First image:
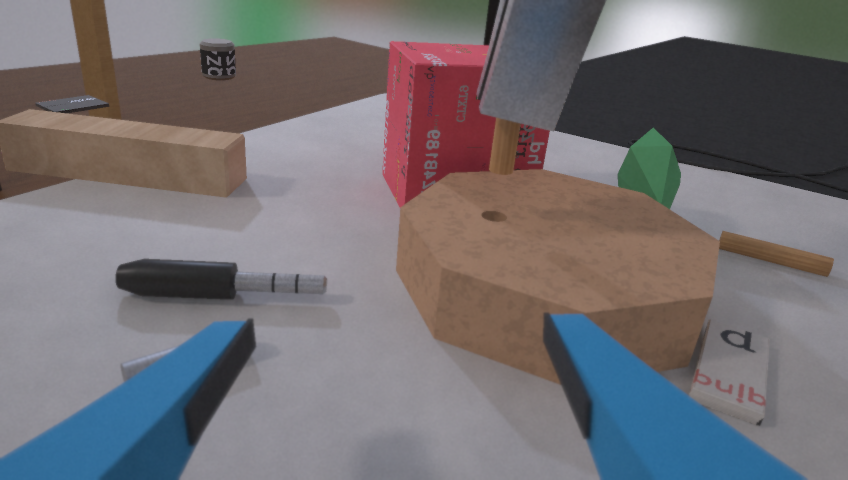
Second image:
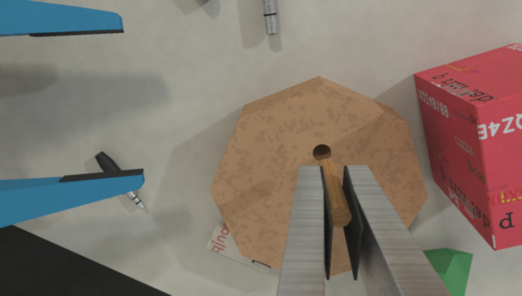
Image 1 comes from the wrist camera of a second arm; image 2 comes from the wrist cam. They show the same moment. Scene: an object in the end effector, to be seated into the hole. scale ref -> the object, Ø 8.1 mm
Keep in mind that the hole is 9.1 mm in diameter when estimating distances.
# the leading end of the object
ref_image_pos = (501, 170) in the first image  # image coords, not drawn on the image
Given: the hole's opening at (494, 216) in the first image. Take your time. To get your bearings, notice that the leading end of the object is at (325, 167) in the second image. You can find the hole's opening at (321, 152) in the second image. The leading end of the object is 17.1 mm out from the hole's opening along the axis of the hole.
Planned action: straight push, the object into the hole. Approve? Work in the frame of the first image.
Yes. It's lined up and straight, so guide it straight in.

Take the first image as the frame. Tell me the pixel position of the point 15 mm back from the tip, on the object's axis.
(507, 127)

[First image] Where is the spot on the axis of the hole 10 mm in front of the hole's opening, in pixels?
(498, 189)

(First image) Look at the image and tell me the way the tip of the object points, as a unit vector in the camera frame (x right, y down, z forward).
[-0.08, 0.89, 0.45]

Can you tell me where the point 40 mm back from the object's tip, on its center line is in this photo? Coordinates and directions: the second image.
(338, 213)

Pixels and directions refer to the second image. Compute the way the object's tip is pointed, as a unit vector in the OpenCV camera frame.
[0.05, -0.36, 0.93]

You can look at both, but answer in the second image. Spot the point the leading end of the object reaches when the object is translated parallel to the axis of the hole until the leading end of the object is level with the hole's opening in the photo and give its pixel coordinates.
(322, 152)

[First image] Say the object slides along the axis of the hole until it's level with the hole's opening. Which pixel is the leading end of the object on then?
(494, 216)
